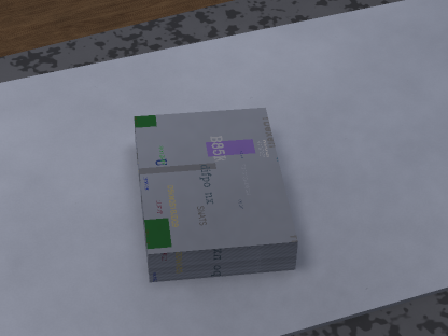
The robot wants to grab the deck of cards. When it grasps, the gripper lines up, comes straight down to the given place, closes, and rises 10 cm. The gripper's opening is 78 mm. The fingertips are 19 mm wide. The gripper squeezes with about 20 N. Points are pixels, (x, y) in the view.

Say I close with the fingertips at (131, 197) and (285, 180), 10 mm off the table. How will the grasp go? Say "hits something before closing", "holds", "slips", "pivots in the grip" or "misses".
holds
